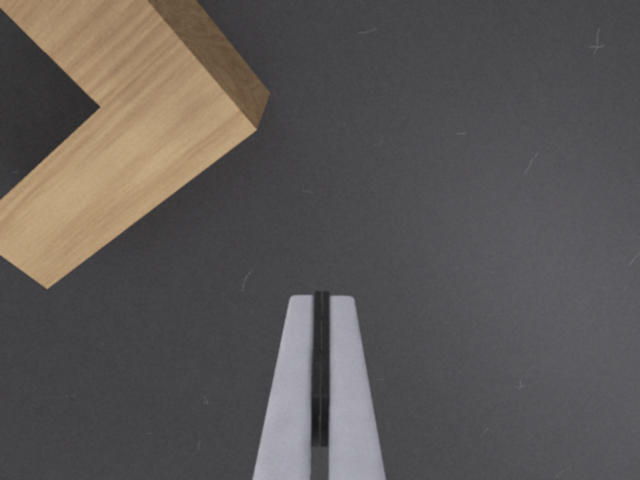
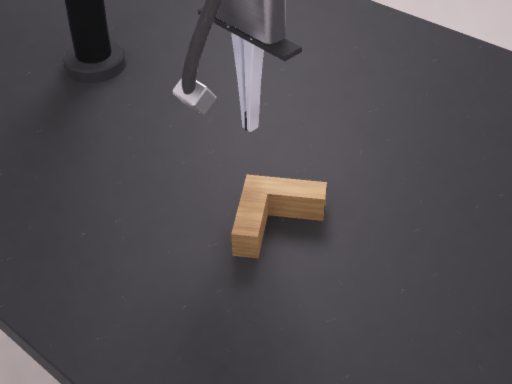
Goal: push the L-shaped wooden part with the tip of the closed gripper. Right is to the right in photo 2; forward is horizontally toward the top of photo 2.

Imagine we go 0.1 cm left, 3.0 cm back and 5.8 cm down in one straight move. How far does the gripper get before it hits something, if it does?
About 5.1 cm
